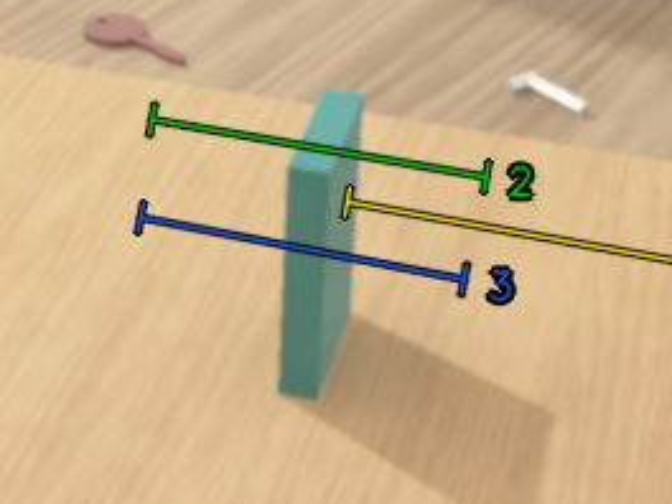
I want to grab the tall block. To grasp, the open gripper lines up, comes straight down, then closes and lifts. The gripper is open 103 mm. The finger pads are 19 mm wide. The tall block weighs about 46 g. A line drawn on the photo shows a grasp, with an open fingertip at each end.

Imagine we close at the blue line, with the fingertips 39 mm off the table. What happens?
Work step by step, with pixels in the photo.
Open fingertips: (140, 217) and (464, 279)
Way in: clear.
The fingers overlap it by 41 mm from their tips.
Width at the pads: 14 mm
Once gripped, the pads press on it head-on.
Weight: about 46 g
Center of mass: (320, 244), 3 mm horizontally from the middle of where it's gripped
The pads can hold that.
Answer: It's held firmly, and lifts cleanly.
